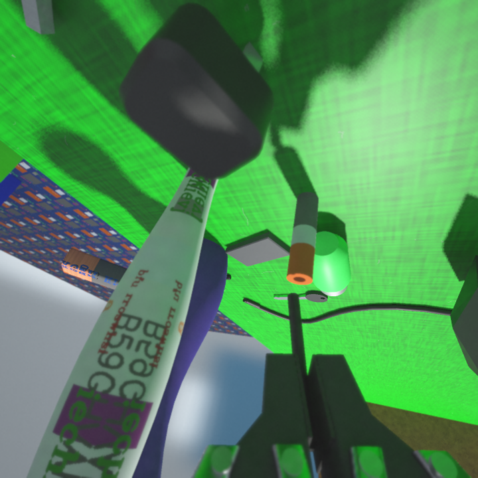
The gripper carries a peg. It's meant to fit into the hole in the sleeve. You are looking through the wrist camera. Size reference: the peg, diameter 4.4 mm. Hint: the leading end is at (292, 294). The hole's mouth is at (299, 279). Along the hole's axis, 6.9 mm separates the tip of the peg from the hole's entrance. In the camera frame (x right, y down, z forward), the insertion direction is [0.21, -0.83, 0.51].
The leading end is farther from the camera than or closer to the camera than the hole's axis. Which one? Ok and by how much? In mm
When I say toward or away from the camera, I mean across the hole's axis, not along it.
1 mm closer

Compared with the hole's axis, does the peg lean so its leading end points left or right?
Left

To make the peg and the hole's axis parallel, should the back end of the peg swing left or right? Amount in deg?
11° left
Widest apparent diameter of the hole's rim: 13 px
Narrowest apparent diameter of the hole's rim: 5 px
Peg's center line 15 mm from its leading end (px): (296, 334)
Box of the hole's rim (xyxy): [293, 276, 305, 282]
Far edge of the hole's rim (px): (299, 281)
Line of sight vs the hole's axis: 65°
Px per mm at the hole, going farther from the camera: 1.0
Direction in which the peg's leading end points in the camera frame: [0.02, -0.85, 0.53]
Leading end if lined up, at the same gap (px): (297, 295)
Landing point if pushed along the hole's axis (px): (294, 277)
